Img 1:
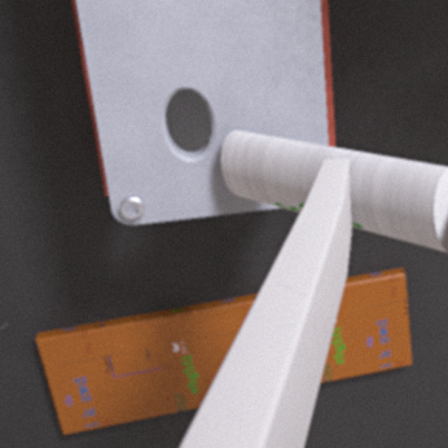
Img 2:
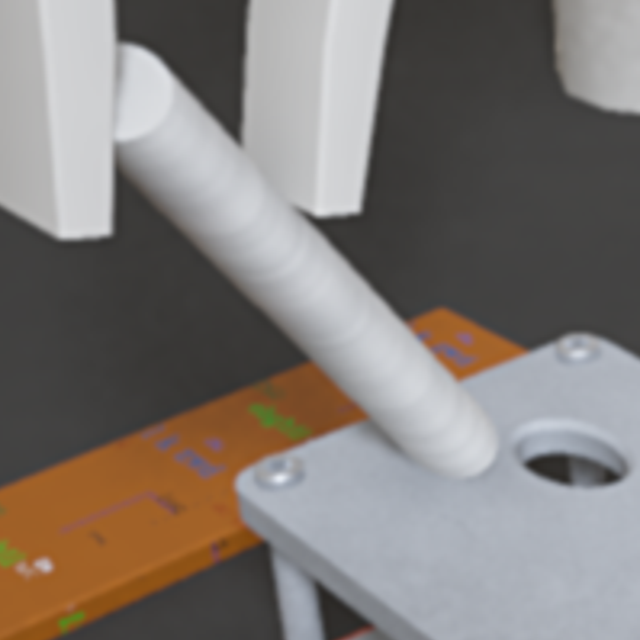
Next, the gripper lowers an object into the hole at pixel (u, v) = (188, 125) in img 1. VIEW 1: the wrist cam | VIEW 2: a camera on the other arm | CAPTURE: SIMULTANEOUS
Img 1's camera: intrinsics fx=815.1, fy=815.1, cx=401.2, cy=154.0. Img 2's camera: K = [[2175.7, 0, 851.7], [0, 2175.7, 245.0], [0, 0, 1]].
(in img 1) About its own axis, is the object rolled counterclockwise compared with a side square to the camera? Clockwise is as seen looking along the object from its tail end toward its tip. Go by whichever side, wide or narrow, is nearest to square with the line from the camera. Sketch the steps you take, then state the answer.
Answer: Across its tip, its midline runs from (234, 131) to (243, 195)
Square to the camera, that would run from (246, 131) to (231, 196)
So it's rolled about 25° counterclockwise
=> Yes

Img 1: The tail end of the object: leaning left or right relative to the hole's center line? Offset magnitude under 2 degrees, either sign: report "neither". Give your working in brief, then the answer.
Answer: Tip at (238, 163)
50 mm back along its center line: (365, 191)
If it were straight, that would be at (249, 250)
The difference has a component of 121.4 px right
At about 4.54 px/mm, that's 121.4 / 4.54 = 26.7 mm
Its tail end leans asin(26.7 / 50) = 32° that way, so its tip points left
=> Right

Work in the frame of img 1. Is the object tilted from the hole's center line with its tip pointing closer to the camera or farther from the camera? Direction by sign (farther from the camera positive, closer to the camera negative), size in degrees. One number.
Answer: 11

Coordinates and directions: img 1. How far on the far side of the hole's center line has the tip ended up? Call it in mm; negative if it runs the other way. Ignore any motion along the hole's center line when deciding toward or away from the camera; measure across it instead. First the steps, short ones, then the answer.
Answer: Img 1: tip at (238, 163), hole at (188, 125)
Img 2: tip at (447, 432), hole at (571, 452)
Let g be the gap along the axis, d the offset away from img 1's camera, and s the offset to the right in img 1
s ≈ 12.5 mm
In img 1 it looks 9.9 mm out along the axis: 0.33 g + 0.94 d - 0.08 s = 9.9
In img 2 it looks 4.2 mm out along the axis: 0.86 g + 0.43 d - 0.26 s = 4.2
Solving: g = 3.5 mm, d = 10.4 mm
=> 10.4
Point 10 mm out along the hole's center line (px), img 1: (188, 138)
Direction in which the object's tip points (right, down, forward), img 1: [-0.71, -0.12, 0.69]
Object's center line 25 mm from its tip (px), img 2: (353, 336)
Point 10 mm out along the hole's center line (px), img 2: (565, 387)
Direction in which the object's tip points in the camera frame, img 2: [0.32, 0.54, 0.78]
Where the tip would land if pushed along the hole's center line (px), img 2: (449, 454)
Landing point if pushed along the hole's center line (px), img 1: (238, 159)

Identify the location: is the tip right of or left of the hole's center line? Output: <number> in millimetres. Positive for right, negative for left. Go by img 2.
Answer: -16.0

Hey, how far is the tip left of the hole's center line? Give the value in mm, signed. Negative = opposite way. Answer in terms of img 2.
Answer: 16.0

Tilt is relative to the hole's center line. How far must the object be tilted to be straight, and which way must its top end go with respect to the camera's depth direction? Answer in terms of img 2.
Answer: 26 degrees, top end away from the camera
